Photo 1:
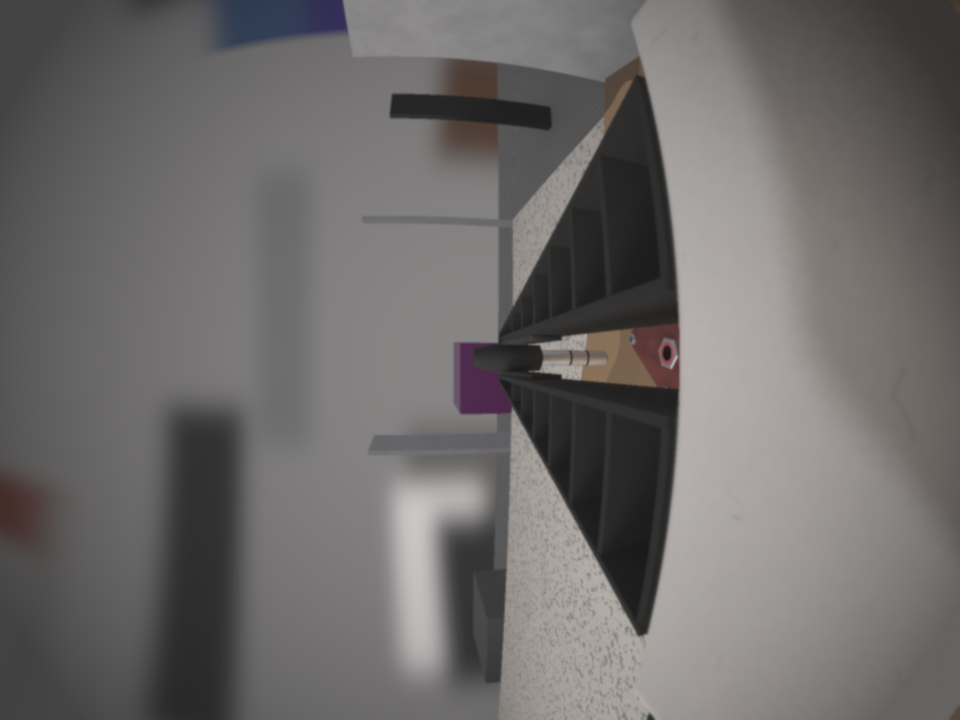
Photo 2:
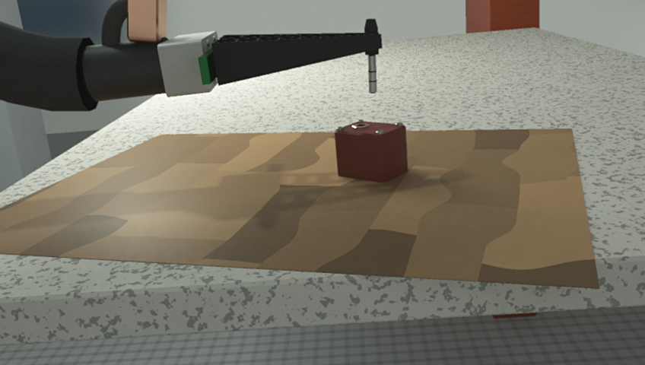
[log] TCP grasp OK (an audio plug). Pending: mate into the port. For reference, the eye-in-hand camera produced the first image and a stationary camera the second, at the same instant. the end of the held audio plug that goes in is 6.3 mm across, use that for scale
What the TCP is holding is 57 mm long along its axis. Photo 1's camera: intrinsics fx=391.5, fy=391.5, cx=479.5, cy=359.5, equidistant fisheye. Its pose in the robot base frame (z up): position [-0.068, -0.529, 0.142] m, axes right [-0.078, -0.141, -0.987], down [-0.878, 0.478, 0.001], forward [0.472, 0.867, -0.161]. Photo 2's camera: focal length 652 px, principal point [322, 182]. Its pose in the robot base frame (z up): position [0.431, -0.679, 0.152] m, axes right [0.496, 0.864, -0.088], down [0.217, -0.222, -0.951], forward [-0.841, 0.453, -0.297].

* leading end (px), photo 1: [605, 357]
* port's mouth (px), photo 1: [667, 353]
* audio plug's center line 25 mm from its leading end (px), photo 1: [550, 357]
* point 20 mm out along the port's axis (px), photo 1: [628, 352]
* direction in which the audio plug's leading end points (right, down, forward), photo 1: [0.99, 0.00, 0.13]
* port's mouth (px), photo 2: [360, 125]
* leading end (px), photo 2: [373, 93]
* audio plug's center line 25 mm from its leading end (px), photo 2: [372, 60]
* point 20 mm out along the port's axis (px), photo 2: [359, 100]
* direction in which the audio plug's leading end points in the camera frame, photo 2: [0.05, 0.95, 0.30]
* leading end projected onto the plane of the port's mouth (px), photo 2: [375, 123]
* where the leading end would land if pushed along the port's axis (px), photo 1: [652, 357]
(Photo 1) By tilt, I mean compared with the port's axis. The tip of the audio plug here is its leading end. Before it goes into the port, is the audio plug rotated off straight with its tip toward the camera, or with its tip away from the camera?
It's rotated with its tip toward the camera.
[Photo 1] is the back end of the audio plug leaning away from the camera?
yes
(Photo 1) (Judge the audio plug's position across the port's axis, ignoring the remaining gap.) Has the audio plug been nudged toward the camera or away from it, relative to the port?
Away from it
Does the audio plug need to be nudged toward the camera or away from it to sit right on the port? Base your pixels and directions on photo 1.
Toward it
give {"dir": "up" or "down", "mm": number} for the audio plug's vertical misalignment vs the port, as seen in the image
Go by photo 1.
{"dir": "down", "mm": 2.1}
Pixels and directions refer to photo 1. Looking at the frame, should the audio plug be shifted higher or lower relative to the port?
Higher
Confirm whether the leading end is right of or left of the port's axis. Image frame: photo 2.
right
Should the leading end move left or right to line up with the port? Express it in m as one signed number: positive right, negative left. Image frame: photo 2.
-0.0112
